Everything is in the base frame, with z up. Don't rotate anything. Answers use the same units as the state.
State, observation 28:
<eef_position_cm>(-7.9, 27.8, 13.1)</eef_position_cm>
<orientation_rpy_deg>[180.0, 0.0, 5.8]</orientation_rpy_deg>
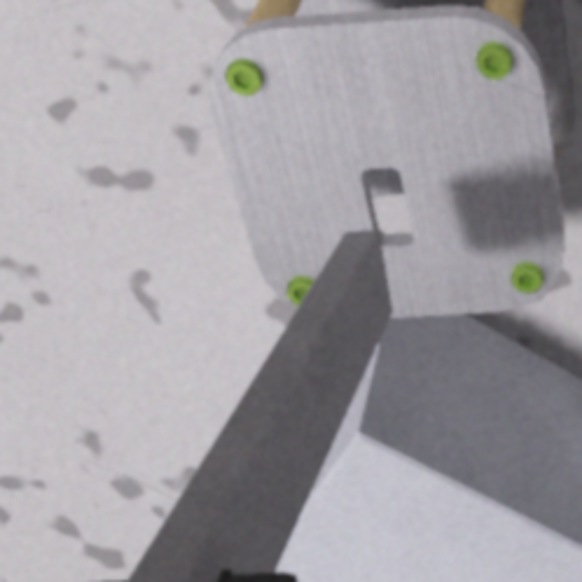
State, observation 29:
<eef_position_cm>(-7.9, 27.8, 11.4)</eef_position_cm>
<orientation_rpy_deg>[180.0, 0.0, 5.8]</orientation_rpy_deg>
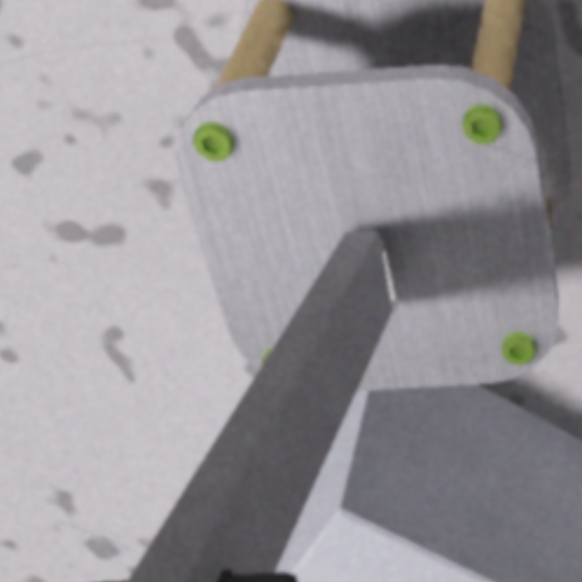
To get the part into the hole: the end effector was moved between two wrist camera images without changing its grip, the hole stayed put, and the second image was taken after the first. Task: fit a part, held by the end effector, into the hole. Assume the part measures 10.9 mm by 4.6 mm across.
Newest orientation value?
[180.0, 0.0, 5.8]
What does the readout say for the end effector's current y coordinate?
27.8
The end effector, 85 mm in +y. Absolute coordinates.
(-7.9, 36.3, 11.4)
